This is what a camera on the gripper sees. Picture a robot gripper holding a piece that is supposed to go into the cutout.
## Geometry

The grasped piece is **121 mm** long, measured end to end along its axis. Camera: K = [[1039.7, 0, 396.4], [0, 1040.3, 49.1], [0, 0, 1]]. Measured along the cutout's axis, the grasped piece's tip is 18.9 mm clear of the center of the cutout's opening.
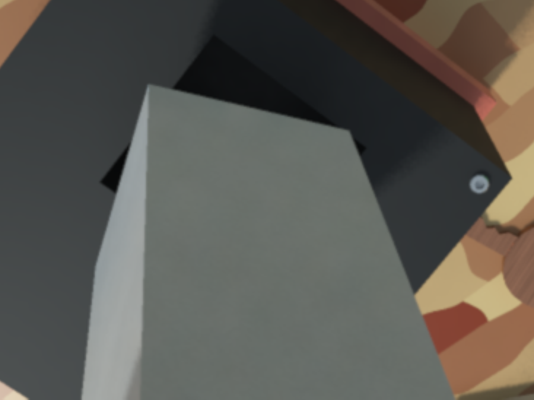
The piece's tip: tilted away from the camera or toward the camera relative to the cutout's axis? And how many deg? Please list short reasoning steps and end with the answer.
Tip at (222, 198)
50 mm back along its center line: (239, 346)
If it were straight, that would be at (192, 307)
The difference has a component of 30.3 px away from the camera
At about 5.82 px/mm, that's 30.3 / 5.82 = 5.2 mm
Its tail end leans asin(5.2 / 50) = 6° that way, so its tip points toward the camera
Answer: 6° toward

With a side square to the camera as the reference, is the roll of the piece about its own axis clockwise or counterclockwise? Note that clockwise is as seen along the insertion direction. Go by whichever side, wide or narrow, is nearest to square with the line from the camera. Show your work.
Across its tip, its midline runs from (121, 177) to (318, 217)
Square to the camera, that would run from (119, 212) to (322, 184)
So it's rolled about 22° clockwise
Answer: Clockwise

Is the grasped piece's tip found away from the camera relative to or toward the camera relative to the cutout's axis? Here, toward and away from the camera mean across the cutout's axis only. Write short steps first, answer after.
Tip at (222, 198), cutout at (233, 164)
Gap along the axis ≈ 18.9 mm
Pushed straight in, it lands at (230, 168)
Its miss has a component of 4.6 px away from the camera
Scale that way ≈ 4.29 px/mm
Offset = 4.6 / 4.29 = 1.1 mm
Answer: Away

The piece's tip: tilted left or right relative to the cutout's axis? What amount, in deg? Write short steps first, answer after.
Tip at (222, 198)
50 mm back along its center line: (239, 346)
If it were straight, that would be at (192, 307)
The difference has a component of 56.1 px right
At about 6.29 px/mm, that's 56.1 / 6.29 = 8.9 mm
Its tail end leans asin(8.9 / 50) = 10° that way, so its tip points left
Answer: 10° left

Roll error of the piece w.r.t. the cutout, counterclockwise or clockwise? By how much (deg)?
20° counterclockwise

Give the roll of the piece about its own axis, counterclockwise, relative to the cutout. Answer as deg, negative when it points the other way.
+20

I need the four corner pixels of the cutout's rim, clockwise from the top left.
(213, 34), (366, 147), (252, 288), (99, 182)

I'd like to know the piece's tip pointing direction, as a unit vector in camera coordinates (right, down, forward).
[-0.21, -0.35, 0.91]

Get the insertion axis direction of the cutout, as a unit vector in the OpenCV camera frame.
[-0.07, -0.21, 0.98]

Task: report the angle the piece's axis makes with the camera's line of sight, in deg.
29

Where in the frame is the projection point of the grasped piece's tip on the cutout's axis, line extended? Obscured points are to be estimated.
(226, 194)
